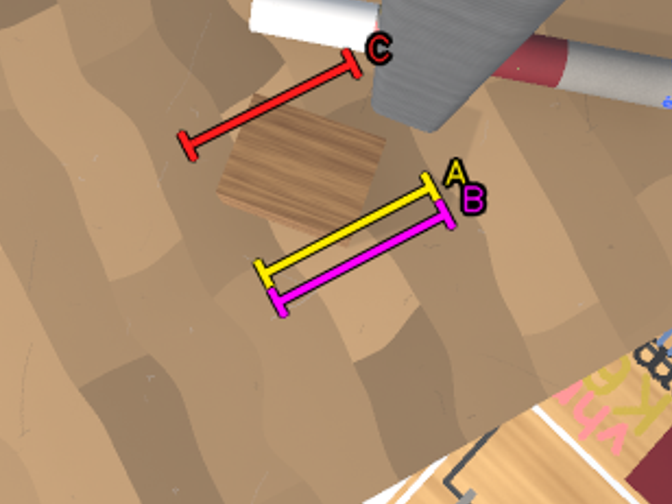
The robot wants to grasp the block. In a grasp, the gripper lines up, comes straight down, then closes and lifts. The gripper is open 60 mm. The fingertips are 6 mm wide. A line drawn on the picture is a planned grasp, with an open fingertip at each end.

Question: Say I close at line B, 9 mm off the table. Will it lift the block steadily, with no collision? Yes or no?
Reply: No
